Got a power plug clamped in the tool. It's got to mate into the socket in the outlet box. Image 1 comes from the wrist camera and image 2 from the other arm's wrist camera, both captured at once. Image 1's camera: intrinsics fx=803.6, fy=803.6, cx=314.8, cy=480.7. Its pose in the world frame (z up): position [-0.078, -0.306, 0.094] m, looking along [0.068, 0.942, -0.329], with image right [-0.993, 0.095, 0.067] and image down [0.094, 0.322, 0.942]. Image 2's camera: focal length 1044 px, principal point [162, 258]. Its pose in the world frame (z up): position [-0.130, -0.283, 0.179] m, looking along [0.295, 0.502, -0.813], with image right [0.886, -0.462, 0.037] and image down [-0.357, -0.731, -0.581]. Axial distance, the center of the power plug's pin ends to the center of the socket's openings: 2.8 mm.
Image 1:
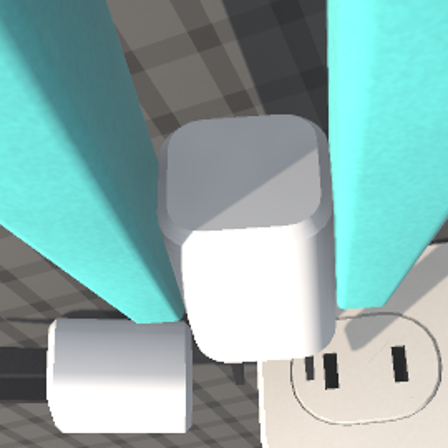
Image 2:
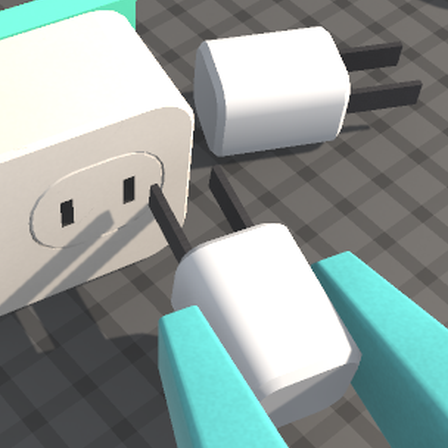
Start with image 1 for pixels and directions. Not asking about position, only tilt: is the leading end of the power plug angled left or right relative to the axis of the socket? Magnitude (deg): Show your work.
Leading end at [275, 368]
30 mm back along its center line: [258, 263]
If it were straight, that would be at [245, 275]
The difference has a component of 13.8 px right
At about 6.78 px/mm, that's 13.8 / 6.78 = 2.0 mm
Its rear end leans asin(2.0 / 30) = 4° that way, so its leading end points left
=> Left, 4 degrees
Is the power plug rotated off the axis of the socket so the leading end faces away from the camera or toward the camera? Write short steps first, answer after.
If it were straight, the power plug would be seen about 28° from end-on
It's seen about 31° from end-on
Its rear end leans 31 - 28 = 3° away from the camera, so its leading end points toward the camera
=> Toward
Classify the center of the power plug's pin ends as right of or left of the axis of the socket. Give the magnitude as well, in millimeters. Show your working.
Leading end at [275, 368], socket at [365, 367]
Gap along the axis ≈ 2.8 mm
Pushed straight in, it lands at [277, 375]
Its miss has a component of 88.1 px left
Scale that way ≈ 5.42 px/mm
Offset = 88.1 / 5.42 = 16.3 mm
=> Left, 16.3 mm
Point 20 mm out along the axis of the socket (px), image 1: [360, 310]
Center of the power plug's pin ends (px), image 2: [182, 183]
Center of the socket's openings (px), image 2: [98, 201]
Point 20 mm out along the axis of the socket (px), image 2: [147, 281]
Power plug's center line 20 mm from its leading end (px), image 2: [228, 266]
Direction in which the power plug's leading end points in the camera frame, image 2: [-0.40, -0.79, 0.47]
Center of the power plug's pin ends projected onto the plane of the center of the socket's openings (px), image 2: [175, 173]
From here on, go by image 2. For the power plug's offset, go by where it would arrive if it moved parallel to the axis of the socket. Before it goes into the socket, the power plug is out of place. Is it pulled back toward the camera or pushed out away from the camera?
Pushed out
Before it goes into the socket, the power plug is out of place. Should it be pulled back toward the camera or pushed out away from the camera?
Pulled back
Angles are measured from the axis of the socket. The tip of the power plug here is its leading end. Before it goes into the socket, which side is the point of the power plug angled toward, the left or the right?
It's angled toward the right.
